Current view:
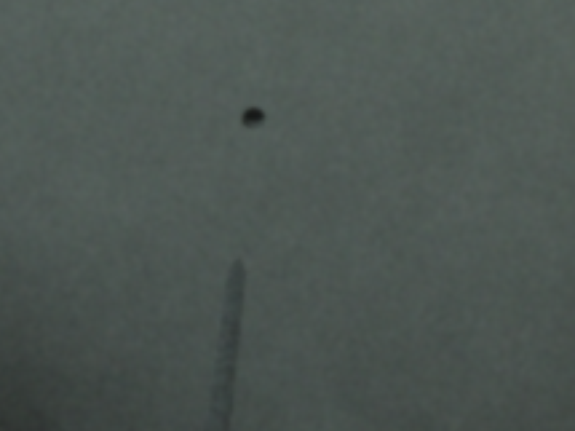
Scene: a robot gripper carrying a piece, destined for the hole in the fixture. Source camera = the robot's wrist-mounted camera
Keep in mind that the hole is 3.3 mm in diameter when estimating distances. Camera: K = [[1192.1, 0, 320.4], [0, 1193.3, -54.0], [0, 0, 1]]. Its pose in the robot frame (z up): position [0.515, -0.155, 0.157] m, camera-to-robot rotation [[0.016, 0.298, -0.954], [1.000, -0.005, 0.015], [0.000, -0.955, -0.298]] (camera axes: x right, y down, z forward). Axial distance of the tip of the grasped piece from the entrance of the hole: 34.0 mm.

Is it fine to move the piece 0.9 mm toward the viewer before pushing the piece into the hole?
Yes. It's already straight, so go ahead.
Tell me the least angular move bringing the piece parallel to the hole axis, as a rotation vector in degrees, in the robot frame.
[0, 0, 0]
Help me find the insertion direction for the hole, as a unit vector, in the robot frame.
[-1.00, 0.02, 0.00]
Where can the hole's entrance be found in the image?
(254, 119)
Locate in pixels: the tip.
(238, 258)
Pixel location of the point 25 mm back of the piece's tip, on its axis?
(220, 406)
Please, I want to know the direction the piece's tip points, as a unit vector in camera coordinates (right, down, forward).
[0.00, -0.30, 0.95]
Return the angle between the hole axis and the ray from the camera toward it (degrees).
26 deg
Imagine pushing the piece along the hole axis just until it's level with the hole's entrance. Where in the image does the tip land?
(254, 125)
